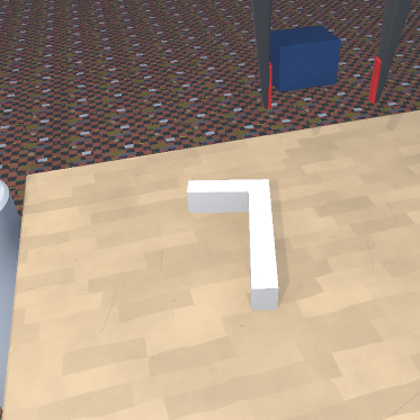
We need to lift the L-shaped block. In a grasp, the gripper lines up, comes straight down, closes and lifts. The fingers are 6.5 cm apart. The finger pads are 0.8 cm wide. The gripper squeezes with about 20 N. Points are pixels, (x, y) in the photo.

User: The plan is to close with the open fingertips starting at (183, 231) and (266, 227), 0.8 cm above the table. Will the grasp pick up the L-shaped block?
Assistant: No
